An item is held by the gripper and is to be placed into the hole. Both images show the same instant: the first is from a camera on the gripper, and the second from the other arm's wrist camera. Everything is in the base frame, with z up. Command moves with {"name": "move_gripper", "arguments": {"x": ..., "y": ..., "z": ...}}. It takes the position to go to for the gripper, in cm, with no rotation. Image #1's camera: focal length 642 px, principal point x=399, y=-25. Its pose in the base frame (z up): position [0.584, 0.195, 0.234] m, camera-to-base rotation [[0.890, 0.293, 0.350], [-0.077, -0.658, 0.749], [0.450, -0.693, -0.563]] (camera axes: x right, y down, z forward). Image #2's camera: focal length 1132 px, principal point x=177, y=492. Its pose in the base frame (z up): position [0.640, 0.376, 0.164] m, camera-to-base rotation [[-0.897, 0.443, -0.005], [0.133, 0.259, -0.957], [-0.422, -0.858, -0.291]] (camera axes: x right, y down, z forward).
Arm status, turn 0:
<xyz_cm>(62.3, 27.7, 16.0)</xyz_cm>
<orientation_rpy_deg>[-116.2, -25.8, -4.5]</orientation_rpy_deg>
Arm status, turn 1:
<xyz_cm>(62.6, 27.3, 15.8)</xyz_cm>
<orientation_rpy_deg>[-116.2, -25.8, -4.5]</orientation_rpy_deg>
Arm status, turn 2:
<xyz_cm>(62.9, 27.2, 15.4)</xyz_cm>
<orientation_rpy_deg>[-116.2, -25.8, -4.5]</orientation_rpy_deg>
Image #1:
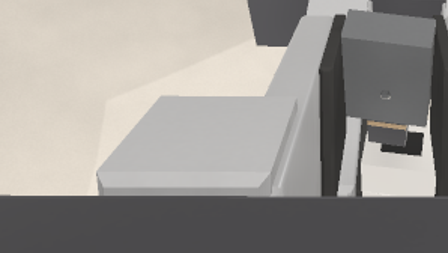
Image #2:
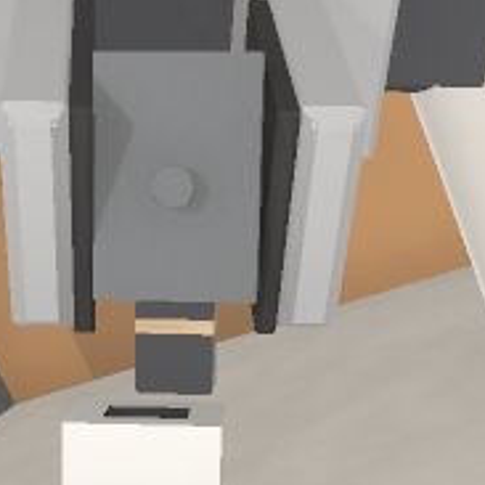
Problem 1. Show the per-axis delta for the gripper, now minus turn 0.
(0.6, -0.5, -0.6)
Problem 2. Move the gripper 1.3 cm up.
{"name": "move_gripper", "arguments": {"x": 62.9, "y": 27.2, "z": 16.7}}
